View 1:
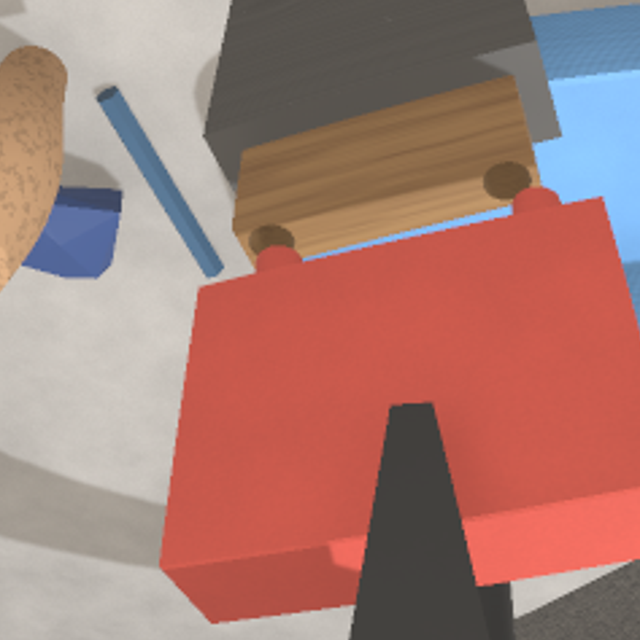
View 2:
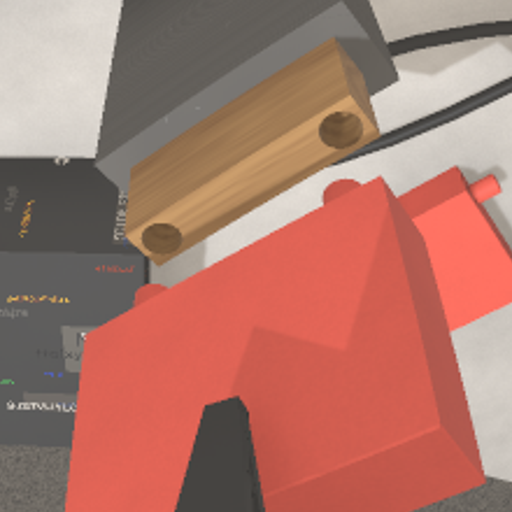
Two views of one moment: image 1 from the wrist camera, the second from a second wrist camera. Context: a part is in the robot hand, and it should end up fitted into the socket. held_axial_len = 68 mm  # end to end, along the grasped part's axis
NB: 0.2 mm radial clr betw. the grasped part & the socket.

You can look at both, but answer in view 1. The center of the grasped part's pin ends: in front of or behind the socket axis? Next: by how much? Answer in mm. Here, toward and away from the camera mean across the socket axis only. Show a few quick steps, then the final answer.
View 1: leading end at (405, 232), socket at (386, 211)
View 2: leading end at (244, 247), socket at (247, 186)
Let g be the gap along the axis, d the offset away from view 1's camera, and s the offset to the right in view 1
s ≈ 3.2 mm
In view 1 it looks 3.8 mm out along the axis: 0.63 g + 0.77 d - 0.01 s = 3.8
In view 2 it looks 12.6 mm out along the axis: 0.59 g - 0.77 d + 0.24 s = 12.6
Solving: g = 12.8 mm, d = -5.5 mm
Answer: 5.5 mm in front
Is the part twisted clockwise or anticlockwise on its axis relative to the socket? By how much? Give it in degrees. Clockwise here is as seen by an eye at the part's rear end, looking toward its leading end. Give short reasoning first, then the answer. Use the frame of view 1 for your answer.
Across its leading end, its midline runs from (258, 266) to (559, 198)
Matched to the socket, that would run from (260, 270) to (558, 194)
So it's rolled about 2° clockwise
Answer: 2° clockwise
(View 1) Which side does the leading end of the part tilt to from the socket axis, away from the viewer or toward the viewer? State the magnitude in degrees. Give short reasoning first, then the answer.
Leading end at (405, 232)
30 mm back along its center line: (411, 356)
If it were straight, that would be at (411, 356)
The difference has a component of 0.0 px toward the viewer
At about 4.29 px/mm, that's 0.0 / 4.29 = 0.0 mm
Its rear end leans asin(0.0 / 30) = 0° that way
Answer: 0°
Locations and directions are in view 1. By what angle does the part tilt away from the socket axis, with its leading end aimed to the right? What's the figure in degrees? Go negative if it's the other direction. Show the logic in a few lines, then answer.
Leading end at (405, 232)
30 mm back along its center line: (411, 356)
If it were straight, that would be at (411, 356)
The difference has a component of 0.0 px to the right
At about 6.39 px/mm, that's 0.0 / 6.39 = 0.0 mm
Its rear end leans asin(0.0 / 30) = 0° that way
Answer: 0
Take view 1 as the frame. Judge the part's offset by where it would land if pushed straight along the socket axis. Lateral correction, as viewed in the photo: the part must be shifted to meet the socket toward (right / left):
Left
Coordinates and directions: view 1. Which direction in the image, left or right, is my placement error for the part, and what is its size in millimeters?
Right, 3.2 mm
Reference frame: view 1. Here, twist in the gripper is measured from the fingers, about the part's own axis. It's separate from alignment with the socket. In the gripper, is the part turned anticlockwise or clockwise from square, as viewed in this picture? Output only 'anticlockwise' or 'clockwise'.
anticlockwise
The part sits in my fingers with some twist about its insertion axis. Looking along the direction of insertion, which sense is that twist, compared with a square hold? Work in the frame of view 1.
Counterclockwise
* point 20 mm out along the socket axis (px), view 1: (389, 283)
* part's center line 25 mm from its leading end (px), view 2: (249, 334)
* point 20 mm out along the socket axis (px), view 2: (251, 246)
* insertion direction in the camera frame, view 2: [0.01, -0.78, 0.63]
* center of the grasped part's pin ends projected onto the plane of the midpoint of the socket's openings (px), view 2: (242, 209)
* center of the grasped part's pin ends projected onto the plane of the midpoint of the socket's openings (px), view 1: (402, 188)
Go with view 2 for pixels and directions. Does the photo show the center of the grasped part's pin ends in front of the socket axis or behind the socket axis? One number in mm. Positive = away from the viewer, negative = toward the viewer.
6.2
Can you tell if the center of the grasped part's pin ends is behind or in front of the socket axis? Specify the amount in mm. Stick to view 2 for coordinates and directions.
6.2 mm behind
